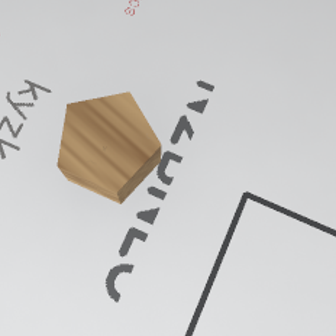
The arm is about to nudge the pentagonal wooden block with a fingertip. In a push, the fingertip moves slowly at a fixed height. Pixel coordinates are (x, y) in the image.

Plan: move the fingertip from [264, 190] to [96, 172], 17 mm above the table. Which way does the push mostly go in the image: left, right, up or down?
left

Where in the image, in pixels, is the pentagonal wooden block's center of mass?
[109, 148]

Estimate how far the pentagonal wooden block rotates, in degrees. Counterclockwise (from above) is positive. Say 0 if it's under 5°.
-39
